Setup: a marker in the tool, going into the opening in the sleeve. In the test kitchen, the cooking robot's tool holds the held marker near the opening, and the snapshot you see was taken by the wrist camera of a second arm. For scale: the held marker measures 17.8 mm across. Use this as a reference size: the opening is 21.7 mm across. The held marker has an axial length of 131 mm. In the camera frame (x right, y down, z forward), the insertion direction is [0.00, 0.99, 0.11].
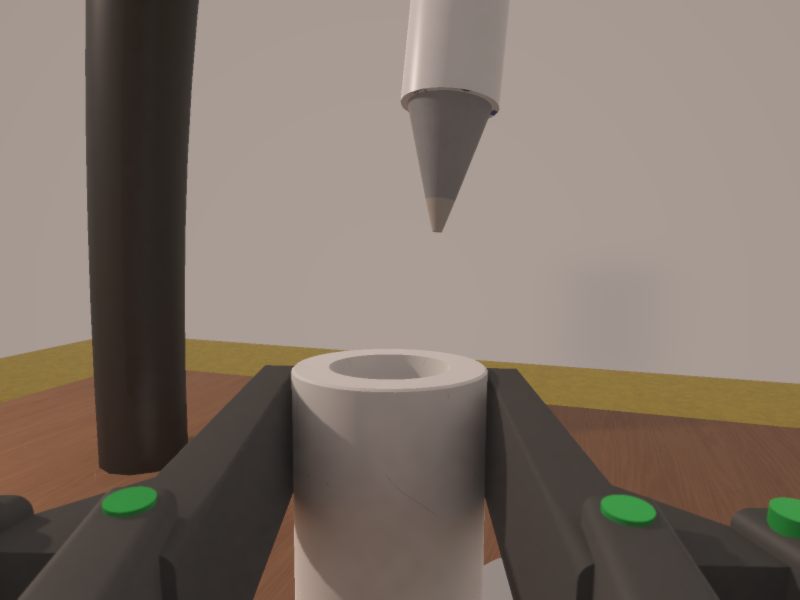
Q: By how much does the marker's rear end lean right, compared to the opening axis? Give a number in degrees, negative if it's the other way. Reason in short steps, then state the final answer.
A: Leading end at (437, 231)
30 mm back along its center line: (453, 66)
If it were straight, that would be at (439, 58)
The difference has a component of 15.5 px right
At about 5.65 px/mm, that's 15.5 / 5.65 = 2.7 mm
Its rear end leans asin(2.7 / 30) = 5° that way, so its leading end points left
Answer: 5
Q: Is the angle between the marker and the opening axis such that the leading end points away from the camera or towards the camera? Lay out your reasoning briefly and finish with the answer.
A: Leading end at (437, 231)
30 mm back along its center line: (453, 66)
If it were straight, that would be at (439, 58)
The difference has a component of 6.0 px away from the camera
At about 1.82 px/mm, that's 6.0 / 1.82 = 3.3 mm
Its rear end leans asin(3.3 / 30) = 6° that way, so its leading end points towards the camera
Answer: Towards
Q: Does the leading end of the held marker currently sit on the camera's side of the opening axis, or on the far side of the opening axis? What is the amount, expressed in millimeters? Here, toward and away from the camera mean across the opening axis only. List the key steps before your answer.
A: Leading end at (437, 231), opening at (389, 365)
Gap along the axis ≈ 23.9 mm
Pushed straight in, it lands at (435, 361)
Its miss has a component of 4.2 px away from the camera
Scale that way ≈ 1.12 px/mm
Offset = 4.2 / 1.12 = 3.8 mm
Answer: Far side, 3.8 mm
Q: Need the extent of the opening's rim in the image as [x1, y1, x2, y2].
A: [329, 354, 450, 379]
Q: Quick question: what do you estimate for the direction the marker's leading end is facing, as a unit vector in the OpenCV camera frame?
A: [-0.10, 1.00, 0.00]
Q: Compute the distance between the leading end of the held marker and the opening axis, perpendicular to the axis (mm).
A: 9.2 mm
